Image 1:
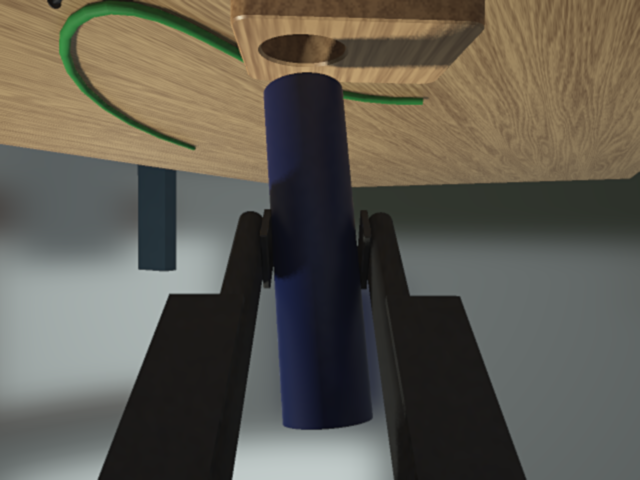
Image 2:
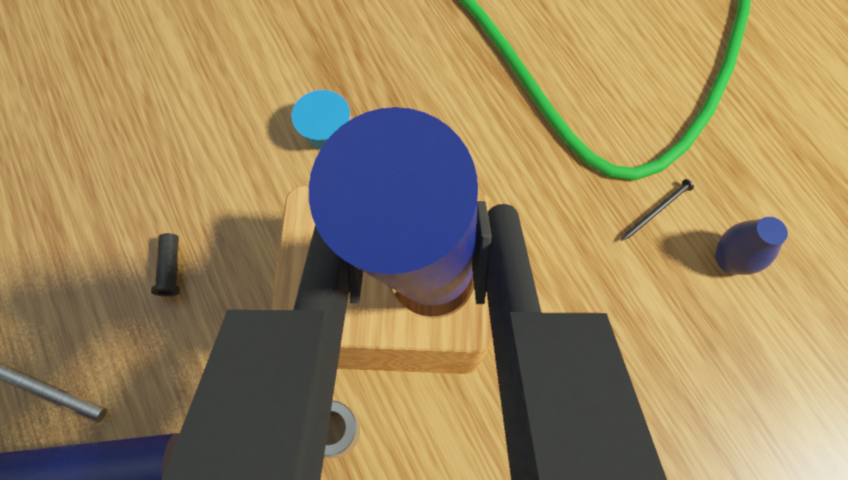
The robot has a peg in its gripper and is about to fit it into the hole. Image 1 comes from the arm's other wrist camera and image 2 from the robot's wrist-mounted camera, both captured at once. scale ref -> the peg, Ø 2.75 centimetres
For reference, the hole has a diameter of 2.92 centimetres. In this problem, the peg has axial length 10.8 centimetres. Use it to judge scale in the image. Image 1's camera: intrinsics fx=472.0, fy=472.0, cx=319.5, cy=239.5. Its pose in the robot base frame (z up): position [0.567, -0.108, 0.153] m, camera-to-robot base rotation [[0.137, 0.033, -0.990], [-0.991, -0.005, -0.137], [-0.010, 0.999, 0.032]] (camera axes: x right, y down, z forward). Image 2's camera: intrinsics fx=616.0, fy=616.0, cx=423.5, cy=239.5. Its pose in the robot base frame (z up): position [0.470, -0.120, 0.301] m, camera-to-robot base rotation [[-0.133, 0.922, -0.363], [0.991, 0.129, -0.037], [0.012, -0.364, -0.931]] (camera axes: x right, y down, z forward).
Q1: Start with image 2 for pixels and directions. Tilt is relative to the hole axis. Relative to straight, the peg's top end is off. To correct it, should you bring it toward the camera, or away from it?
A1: away
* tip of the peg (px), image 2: (432, 263)
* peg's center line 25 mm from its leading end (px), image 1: (308, 162)
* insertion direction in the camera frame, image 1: [0.01, -1.00, -0.03]
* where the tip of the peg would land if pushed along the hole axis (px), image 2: (431, 277)
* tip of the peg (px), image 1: (303, 93)
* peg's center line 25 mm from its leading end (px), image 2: (427, 254)
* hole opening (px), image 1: (303, 52)
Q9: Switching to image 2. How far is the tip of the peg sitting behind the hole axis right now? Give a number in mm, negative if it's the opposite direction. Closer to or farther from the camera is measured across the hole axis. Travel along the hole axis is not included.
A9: -0.5
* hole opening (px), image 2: (431, 275)
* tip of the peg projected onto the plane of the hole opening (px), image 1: (303, 51)
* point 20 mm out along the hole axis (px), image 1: (302, 110)
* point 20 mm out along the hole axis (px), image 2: (433, 256)
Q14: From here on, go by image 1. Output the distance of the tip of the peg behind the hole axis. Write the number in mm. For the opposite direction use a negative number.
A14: -0.5
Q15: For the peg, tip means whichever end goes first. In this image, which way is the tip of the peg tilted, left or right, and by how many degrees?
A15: Left, 4 degrees
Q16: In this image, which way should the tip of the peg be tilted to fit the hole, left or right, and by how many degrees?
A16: Right, 4 degrees
